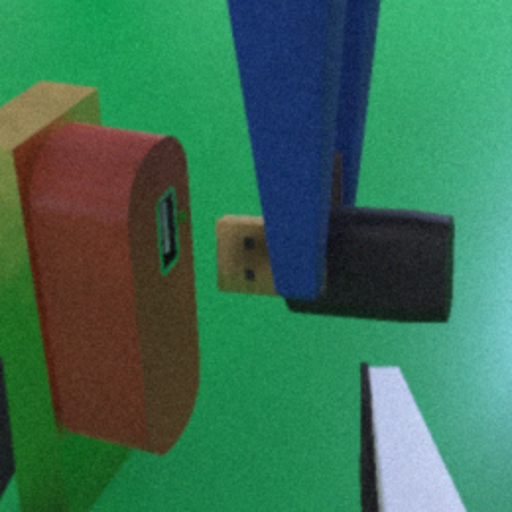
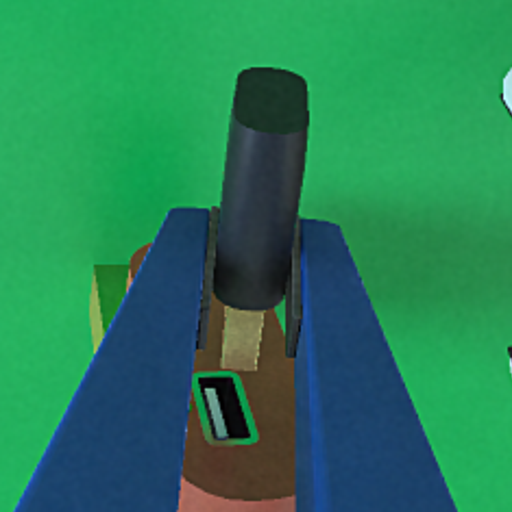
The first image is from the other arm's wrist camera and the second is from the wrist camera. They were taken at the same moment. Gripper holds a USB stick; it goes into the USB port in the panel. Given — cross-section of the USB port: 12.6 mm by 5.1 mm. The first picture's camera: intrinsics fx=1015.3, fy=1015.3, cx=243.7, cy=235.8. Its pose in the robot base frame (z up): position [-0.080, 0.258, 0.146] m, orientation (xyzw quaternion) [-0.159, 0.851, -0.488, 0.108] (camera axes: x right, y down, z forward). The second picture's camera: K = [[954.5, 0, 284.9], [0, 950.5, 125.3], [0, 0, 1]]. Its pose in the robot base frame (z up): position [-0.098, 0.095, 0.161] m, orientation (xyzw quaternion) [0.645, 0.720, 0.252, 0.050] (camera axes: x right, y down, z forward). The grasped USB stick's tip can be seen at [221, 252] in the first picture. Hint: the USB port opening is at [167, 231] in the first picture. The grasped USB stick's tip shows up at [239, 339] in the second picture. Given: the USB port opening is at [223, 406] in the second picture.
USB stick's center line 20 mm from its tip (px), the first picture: [340, 261]
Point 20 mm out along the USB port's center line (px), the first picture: [280, 251]
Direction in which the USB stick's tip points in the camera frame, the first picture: [-0.94, -0.06, 0.33]
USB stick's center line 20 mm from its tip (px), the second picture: [256, 218]
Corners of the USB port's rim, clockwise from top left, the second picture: [196, 377], [232, 376], [251, 438], [213, 440]
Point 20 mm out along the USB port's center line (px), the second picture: [244, 285]
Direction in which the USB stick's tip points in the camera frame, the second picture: [-0.12, 0.86, 0.49]
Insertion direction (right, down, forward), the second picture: [-0.16, 0.90, 0.40]
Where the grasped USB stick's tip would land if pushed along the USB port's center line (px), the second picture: [229, 398]
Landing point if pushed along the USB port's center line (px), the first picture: [165, 242]

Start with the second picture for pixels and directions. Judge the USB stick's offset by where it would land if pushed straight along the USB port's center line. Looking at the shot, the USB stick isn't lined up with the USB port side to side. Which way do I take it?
Left

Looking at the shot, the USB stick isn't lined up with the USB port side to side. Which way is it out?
Right

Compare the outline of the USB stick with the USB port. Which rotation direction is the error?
Clockwise

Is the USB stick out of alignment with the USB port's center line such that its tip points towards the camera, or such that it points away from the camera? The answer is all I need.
Away

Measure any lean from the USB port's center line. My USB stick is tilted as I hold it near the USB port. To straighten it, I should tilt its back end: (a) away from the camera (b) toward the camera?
a

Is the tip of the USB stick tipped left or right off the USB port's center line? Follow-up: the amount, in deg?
1.9 deg right

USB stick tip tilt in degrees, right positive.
1.9

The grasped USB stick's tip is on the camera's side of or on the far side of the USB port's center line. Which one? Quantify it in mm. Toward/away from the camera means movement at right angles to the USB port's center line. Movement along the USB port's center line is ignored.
2 mm to the far side

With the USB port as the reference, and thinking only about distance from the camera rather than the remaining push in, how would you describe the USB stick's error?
Further from the camera than the target

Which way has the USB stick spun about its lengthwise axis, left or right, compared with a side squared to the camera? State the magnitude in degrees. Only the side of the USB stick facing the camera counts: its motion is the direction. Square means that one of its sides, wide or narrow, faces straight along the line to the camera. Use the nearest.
3.1 deg right

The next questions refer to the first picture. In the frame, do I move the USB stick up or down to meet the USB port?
up

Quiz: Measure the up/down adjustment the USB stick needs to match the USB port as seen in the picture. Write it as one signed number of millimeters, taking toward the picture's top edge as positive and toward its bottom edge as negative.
+2 mm
